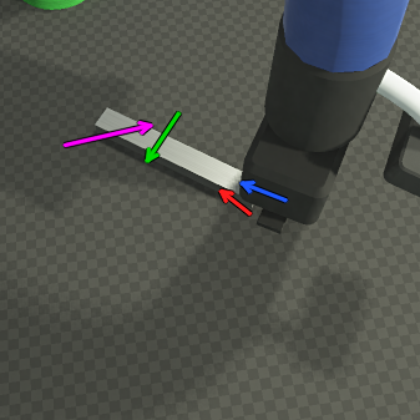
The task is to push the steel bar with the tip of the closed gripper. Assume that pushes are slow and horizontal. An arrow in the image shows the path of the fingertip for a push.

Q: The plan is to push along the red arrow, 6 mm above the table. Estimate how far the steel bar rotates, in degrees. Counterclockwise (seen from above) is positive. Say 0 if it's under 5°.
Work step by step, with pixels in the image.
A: The push goes from (249, 213) to (221, 191).
In the image, it goes mostly left.
The center of mass is at (177, 156).
The push's line passes through the center of mass.
Pushing left, through the center of mass, slides it with almost no turn.
Answer: 0
